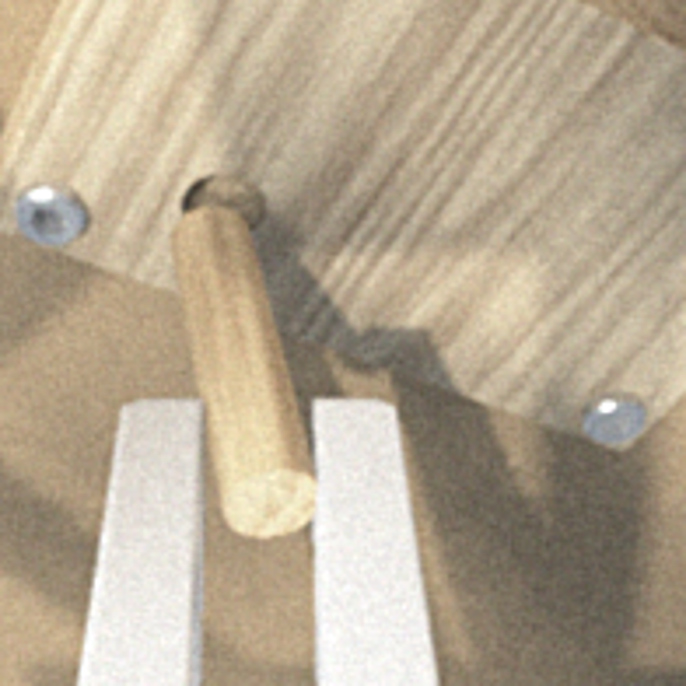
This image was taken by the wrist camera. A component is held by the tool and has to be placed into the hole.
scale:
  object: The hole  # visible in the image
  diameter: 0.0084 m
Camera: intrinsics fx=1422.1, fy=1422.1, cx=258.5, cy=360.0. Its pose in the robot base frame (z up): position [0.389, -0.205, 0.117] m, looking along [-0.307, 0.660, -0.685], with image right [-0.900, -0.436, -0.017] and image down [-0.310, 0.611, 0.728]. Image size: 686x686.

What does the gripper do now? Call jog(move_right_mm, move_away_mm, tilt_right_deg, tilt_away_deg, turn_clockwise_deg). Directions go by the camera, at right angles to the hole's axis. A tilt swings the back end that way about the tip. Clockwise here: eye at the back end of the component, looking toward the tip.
jog(1.2, 3.0, -10, 5, 0)
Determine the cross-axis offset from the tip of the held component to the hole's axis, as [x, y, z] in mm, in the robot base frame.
[-2.2, 2.3, 0.0]
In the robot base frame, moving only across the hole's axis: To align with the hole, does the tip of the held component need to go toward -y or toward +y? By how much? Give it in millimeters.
2.3 mm +y
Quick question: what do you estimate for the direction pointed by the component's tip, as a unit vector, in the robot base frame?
[0.14, 0.14, -0.98]
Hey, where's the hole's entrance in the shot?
(224,207)
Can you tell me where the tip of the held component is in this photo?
(209,239)
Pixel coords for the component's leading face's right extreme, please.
(249,237)
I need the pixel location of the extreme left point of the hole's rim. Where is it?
(180,204)
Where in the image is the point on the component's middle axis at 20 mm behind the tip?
(245,390)
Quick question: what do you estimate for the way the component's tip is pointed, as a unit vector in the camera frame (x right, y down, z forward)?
[-0.17, -0.67, 0.72]
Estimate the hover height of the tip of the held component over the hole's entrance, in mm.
8.0
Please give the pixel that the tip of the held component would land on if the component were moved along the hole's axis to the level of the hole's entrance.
(213,182)
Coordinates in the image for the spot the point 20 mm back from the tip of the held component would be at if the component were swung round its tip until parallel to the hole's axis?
(199,404)
